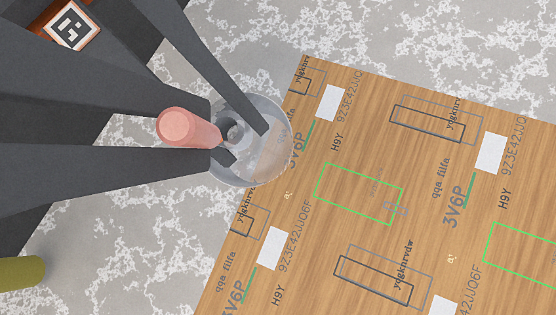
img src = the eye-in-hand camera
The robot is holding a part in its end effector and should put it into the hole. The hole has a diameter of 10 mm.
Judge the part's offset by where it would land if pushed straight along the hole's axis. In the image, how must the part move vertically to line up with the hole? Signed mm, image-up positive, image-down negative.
+5 mm
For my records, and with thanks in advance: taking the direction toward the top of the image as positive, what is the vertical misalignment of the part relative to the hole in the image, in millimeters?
-5 mm
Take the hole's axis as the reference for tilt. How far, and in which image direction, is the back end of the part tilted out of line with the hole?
4° to the right
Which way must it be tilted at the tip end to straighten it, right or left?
right
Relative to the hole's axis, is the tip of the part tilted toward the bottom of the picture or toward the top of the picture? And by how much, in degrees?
Up, 2°
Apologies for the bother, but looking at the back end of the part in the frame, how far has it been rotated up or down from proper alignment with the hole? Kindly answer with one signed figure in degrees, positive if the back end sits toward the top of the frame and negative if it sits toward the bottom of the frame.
-2°
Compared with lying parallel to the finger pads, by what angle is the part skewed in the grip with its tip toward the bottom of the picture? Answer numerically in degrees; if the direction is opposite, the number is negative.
0
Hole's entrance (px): (226, 128)
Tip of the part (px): (221, 140)
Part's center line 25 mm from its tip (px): (211, 137)
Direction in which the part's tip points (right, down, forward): [-0.03, -0.01, 1.00]
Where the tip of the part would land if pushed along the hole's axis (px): (223, 141)
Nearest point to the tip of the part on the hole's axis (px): (223, 127)
